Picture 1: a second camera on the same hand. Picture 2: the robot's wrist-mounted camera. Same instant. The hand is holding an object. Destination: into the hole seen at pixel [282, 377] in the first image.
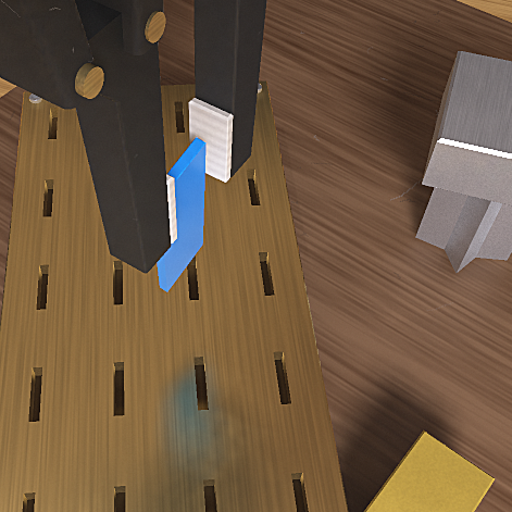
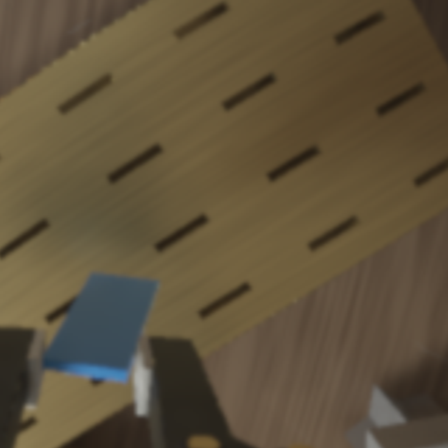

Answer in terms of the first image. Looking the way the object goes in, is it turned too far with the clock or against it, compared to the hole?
With it

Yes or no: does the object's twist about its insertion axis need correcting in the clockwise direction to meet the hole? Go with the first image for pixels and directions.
No

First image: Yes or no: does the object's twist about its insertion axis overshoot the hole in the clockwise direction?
Yes

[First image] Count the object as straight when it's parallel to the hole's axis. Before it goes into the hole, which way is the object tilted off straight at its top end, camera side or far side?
Camera side

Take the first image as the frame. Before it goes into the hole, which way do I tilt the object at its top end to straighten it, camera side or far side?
Far side

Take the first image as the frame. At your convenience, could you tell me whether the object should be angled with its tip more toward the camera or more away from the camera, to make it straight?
Toward

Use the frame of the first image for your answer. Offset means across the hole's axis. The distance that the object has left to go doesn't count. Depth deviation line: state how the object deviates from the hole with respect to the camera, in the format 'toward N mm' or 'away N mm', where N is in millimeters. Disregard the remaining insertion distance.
away 17.1 mm

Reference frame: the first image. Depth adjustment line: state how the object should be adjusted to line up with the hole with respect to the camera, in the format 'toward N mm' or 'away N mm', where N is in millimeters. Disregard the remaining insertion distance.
toward 17.1 mm

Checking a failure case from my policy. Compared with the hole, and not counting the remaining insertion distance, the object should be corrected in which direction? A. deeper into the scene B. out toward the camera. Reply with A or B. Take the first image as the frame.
B

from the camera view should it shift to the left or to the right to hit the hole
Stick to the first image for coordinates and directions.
to the right

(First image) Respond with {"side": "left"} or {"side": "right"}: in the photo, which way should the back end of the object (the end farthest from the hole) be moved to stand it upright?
{"side": "left"}

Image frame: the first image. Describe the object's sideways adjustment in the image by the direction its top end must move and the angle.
Left, 2°
